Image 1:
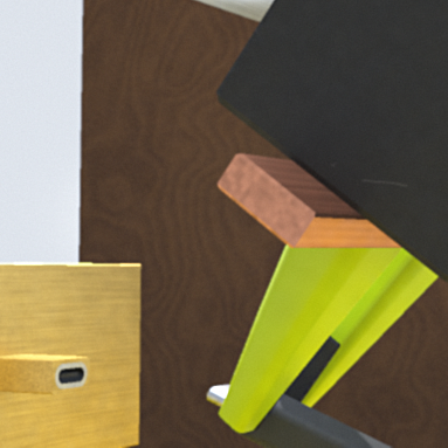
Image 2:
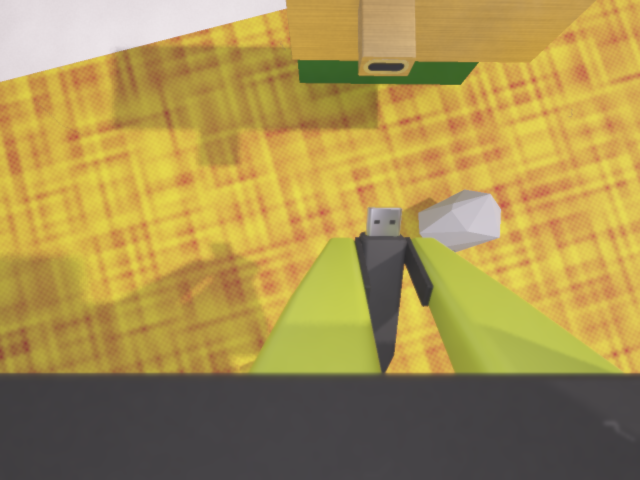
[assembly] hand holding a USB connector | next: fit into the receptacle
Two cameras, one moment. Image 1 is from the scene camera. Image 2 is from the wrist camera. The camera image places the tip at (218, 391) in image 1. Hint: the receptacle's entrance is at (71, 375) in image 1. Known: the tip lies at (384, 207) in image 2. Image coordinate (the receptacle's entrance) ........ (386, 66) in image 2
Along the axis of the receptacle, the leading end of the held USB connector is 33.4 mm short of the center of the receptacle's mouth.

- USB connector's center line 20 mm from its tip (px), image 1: (308, 437)
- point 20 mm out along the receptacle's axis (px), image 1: (157, 379)
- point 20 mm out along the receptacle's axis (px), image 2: (387, 148)
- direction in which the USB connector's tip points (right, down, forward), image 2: [0.01, -0.95, -0.30]
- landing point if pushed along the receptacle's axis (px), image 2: (382, 71)
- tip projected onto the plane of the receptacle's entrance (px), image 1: (69, 383)
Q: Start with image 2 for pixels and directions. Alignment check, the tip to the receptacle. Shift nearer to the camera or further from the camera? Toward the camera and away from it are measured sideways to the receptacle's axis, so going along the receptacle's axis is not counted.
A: nearer
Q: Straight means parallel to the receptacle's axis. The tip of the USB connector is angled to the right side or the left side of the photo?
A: It is angled to the right side.
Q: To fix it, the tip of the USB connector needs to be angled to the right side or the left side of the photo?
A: It needs to be angled to the left side.
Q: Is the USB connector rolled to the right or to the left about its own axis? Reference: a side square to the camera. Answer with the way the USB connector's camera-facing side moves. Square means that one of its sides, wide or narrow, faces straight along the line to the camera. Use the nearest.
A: right
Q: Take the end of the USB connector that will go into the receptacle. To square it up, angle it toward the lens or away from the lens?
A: Away from the lens
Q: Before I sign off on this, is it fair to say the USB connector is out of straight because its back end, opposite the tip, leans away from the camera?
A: Yes
